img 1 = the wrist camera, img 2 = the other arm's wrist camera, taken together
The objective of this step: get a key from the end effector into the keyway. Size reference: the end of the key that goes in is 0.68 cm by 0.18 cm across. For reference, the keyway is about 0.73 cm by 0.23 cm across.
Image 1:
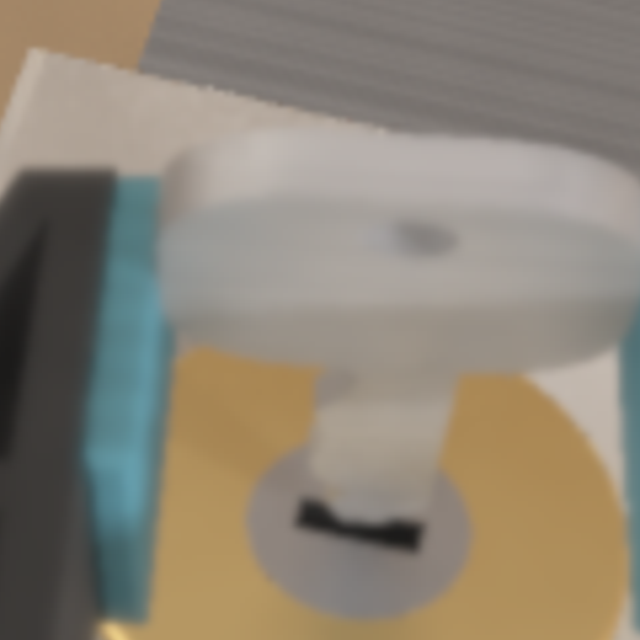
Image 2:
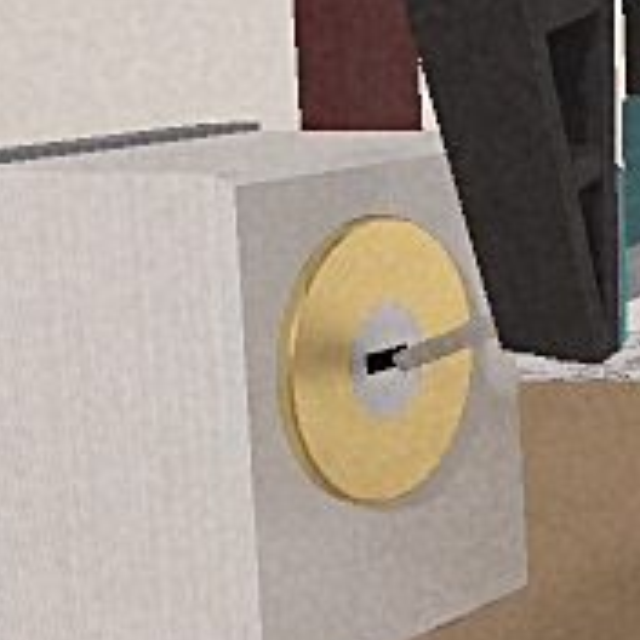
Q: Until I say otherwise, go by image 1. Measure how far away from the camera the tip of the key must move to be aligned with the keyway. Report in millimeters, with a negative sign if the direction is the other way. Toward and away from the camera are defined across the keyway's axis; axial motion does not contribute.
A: 0
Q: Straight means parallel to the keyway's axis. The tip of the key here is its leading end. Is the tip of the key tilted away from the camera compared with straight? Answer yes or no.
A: yes
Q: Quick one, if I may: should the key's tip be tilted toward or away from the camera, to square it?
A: Toward
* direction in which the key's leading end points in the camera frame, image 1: [-0.14, 0.28, 0.95]
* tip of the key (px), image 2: [401, 360]
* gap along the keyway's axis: 2 mm
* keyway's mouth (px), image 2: [387, 359]
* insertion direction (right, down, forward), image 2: [-0.83, 0.01, 0.56]
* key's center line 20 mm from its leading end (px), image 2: [537, 307]
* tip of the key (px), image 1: [362, 505]
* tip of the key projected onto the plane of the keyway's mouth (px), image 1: [359, 525]
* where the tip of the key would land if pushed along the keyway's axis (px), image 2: [387, 359]
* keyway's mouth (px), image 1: [359, 526]
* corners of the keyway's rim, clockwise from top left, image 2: [365, 354], [407, 343], [408, 363], [366, 375]
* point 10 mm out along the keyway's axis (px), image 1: [378, 419]
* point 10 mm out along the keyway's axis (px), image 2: [459, 364]
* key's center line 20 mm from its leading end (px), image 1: [380, 393]
